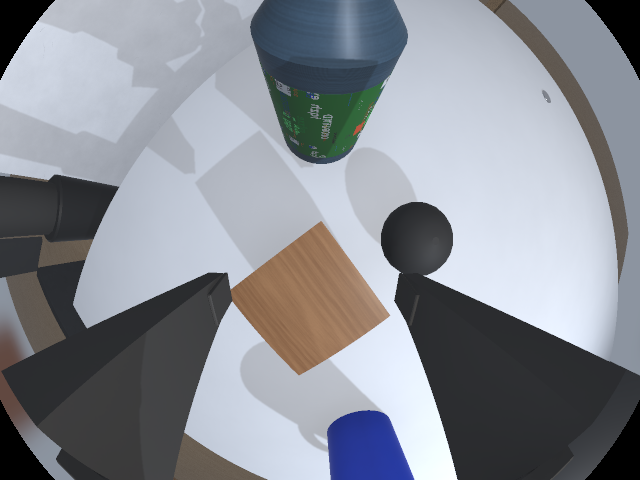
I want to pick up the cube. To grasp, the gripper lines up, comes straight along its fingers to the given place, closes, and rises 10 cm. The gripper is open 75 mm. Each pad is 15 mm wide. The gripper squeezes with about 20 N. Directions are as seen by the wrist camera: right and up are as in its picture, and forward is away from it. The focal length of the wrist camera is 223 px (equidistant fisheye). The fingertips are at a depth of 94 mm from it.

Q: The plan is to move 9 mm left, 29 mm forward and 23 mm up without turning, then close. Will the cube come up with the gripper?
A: No
